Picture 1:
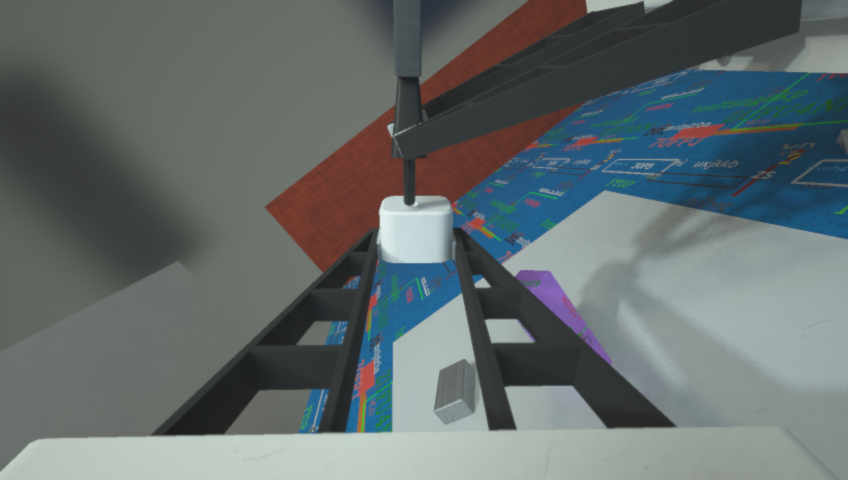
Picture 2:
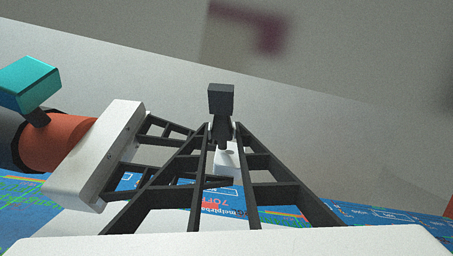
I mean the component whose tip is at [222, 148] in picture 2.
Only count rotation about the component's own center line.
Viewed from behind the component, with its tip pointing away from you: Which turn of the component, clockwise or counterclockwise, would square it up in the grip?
Counterclockwise
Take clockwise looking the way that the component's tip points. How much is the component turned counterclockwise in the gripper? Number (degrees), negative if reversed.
-9
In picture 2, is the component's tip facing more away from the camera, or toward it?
Away
